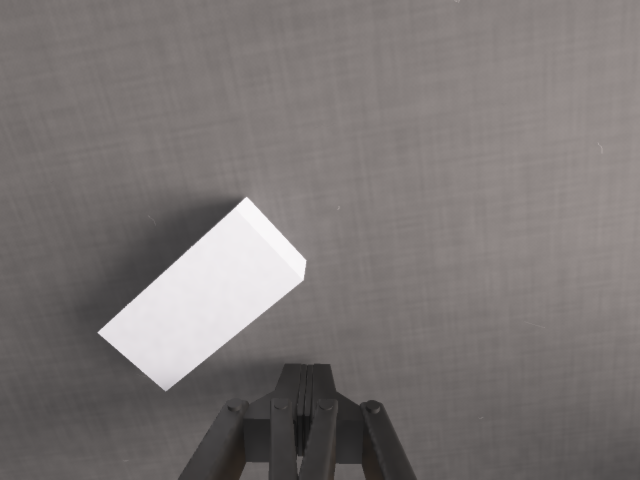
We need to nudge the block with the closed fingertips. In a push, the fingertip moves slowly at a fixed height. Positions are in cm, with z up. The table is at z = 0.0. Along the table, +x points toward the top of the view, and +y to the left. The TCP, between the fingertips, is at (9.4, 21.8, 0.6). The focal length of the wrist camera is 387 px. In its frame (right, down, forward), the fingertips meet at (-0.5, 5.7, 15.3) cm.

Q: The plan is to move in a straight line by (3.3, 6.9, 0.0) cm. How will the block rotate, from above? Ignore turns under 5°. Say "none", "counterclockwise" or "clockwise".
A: clockwise

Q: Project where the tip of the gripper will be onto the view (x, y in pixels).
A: (123, 304)

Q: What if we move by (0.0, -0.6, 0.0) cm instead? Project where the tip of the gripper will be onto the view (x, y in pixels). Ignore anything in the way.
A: (324, 382)

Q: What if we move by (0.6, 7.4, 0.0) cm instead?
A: (119, 367)

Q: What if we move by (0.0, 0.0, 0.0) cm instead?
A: (306, 382)

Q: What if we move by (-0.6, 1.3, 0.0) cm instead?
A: (275, 395)
